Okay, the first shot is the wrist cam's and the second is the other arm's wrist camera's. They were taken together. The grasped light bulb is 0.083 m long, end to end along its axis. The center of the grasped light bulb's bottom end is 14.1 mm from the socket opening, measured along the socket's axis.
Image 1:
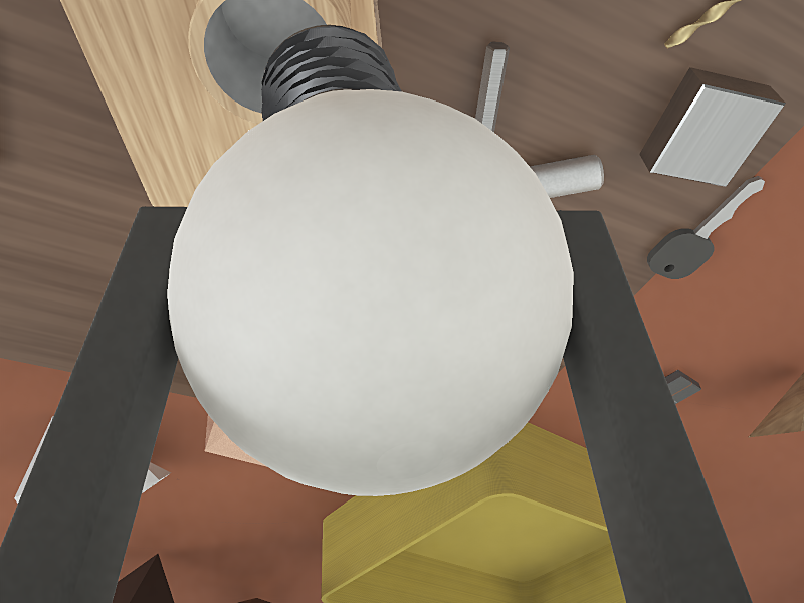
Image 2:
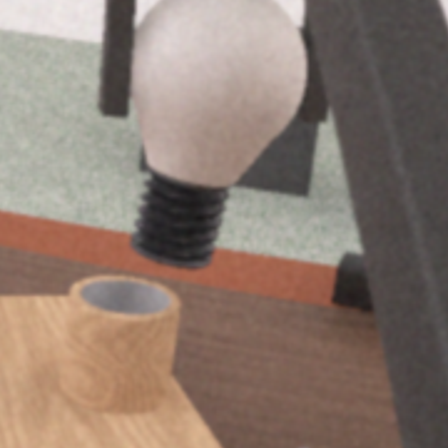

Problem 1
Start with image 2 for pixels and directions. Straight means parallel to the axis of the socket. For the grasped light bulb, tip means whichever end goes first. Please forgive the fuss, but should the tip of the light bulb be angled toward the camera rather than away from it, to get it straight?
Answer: No
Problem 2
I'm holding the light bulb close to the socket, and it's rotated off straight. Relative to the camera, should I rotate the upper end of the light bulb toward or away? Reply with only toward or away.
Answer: toward
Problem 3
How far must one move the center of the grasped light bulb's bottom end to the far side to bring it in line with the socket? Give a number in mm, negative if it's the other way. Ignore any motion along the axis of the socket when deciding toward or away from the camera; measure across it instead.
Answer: -3
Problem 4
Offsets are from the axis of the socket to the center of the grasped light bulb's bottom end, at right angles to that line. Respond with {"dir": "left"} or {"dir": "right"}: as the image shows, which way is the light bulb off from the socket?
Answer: {"dir": "right"}
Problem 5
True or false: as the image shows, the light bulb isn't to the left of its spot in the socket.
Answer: True
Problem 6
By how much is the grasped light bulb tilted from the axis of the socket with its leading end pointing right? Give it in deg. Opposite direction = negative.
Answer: -7
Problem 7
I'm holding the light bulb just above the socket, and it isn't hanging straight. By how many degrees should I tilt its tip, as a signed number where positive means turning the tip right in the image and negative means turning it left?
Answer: 7°
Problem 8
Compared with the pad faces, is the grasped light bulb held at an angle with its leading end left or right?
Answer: Left
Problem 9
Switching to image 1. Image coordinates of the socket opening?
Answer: (271, 56)
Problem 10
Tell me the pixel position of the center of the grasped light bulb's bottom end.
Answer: (328, 88)
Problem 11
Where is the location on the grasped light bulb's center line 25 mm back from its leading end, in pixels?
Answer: (343, 160)
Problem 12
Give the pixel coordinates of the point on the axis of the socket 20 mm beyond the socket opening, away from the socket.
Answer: (263, 105)
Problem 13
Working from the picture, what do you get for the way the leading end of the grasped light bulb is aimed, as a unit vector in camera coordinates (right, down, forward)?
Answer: [-0.18, -0.70, 0.69]
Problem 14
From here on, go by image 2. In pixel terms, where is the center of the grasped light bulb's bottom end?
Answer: (170, 254)
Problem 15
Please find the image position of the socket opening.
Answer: (125, 296)
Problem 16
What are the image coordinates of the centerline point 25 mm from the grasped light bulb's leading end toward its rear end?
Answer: (190, 174)
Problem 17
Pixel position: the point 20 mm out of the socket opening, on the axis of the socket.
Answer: (133, 233)
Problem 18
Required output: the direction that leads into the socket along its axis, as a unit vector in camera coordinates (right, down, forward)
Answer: [-0.10, 0.98, 0.15]
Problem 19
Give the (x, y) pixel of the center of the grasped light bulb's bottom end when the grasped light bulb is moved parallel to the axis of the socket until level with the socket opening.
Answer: (164, 297)
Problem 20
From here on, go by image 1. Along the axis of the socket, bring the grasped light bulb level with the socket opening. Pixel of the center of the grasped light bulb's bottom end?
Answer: (329, 55)
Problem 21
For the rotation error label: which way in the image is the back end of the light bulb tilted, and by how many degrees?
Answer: Right, 7°
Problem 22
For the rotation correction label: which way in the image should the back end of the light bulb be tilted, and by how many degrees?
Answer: Left, 7°
